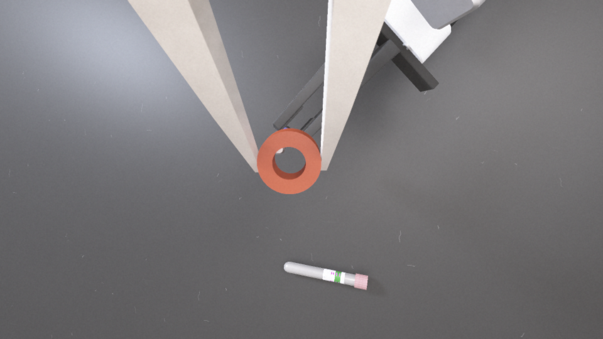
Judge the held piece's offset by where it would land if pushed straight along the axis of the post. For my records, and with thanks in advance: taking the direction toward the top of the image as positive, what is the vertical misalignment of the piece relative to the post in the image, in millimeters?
-4.4 mm
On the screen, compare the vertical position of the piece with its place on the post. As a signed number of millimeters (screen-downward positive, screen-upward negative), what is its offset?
+4.4 mm
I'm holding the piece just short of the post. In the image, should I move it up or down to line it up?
up
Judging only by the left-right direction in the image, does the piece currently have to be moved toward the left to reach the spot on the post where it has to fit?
Yes
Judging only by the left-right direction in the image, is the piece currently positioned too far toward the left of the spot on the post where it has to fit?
No
